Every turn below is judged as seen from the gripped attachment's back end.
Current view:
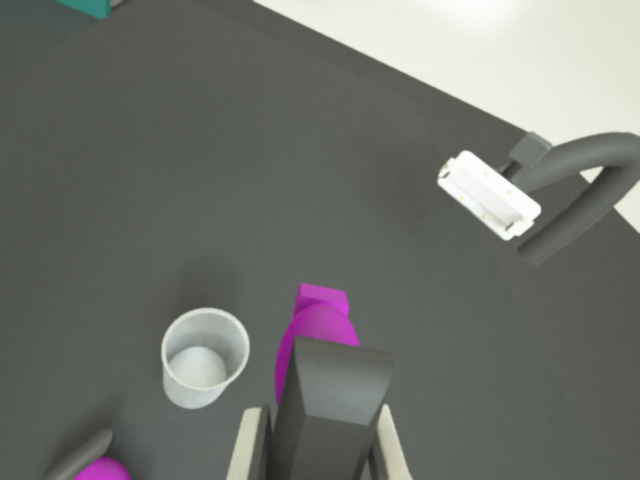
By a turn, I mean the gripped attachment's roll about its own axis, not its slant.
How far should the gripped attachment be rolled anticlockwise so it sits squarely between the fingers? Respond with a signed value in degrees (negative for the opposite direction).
14
